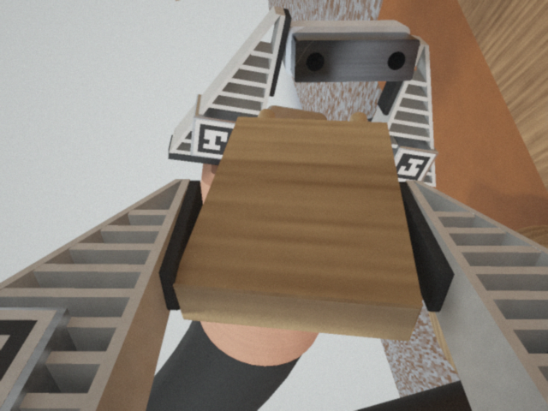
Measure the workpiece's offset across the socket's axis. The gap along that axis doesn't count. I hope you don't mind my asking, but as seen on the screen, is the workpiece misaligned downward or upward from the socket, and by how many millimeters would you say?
Downward, 9.9 mm
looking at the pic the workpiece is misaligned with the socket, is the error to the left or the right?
to the left
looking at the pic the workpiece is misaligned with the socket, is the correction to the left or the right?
to the right
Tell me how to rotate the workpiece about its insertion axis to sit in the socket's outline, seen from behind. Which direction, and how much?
Clockwise, 2 degrees
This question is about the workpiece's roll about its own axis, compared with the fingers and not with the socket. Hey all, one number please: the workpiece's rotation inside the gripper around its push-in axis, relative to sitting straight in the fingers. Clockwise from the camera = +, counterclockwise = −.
-2°
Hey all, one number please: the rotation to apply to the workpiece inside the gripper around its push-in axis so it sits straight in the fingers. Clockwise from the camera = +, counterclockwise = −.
2°
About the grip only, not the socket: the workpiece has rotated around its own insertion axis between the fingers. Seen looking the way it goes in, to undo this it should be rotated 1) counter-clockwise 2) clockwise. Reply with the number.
2
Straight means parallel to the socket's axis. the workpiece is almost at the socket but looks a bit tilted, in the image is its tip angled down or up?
its tip is angled up.
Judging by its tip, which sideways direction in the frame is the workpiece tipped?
Right
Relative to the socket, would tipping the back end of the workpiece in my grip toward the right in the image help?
Yes
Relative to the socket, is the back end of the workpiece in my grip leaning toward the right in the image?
No
